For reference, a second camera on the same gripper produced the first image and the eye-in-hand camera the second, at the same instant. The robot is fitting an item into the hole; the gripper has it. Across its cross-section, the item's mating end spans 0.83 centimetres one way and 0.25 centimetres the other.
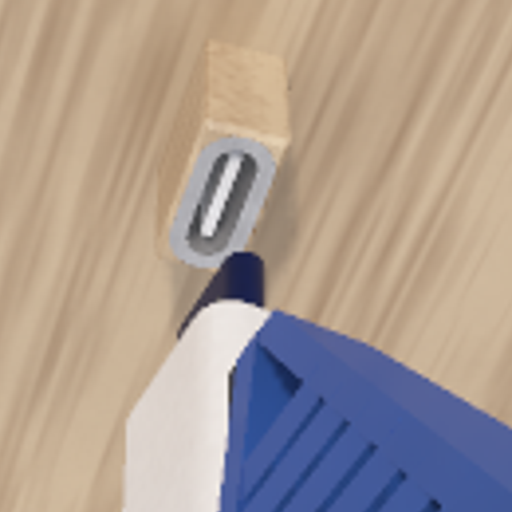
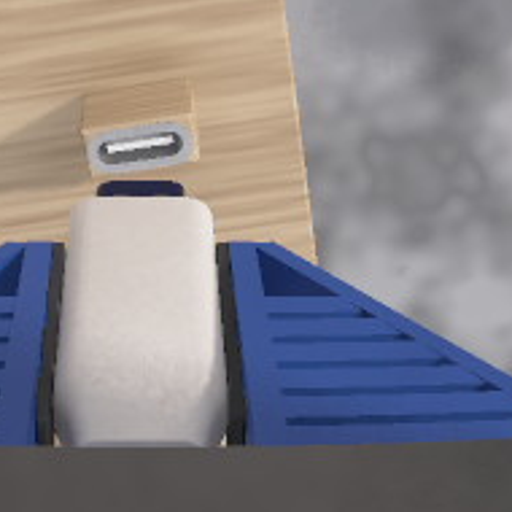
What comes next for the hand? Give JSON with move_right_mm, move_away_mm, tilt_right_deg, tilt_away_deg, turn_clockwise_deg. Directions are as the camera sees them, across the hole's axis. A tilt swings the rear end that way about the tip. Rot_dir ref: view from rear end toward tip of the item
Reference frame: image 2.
{"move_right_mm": 0.0, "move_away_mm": 0.1, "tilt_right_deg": 0, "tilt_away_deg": 0, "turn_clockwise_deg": -10}
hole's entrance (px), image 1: [221, 203]
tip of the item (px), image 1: [220, 298]
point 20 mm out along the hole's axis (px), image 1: [221, 433]
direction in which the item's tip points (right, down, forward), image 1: [0.00, -0.72, 0.70]
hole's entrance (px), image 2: [140, 148]
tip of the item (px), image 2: [140, 191]
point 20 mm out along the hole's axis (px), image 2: [140, 254]
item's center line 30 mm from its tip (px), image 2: [140, 388]
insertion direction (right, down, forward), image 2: [0.00, -0.44, 0.90]
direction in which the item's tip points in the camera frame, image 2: [0.00, -0.44, 0.90]
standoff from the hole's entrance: 9 mm
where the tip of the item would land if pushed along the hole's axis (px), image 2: [140, 147]
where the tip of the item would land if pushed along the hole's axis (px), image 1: [220, 202]
